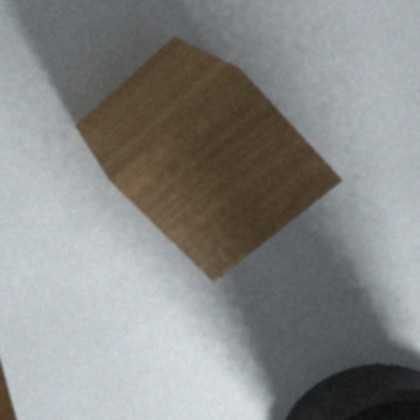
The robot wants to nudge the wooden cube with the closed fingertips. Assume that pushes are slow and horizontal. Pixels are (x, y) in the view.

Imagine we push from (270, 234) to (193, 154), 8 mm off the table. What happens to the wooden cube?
It slides along with almost no turn.
